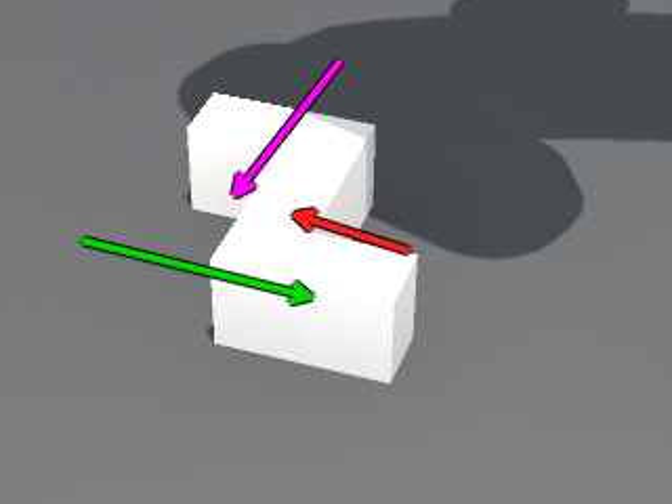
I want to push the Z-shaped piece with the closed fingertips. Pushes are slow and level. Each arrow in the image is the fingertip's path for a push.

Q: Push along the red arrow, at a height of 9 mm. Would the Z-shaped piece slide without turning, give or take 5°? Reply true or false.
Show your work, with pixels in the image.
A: The push goes from (407, 250) to (295, 215).
In the image, it goes mostly left.
The center of mass is at (297, 230). Projected to the push's height, it's at (297, 243).
The push's line passes above the center of mass.
Pushing left, above the center of mass, turns it counterclockwise.
Answer: false
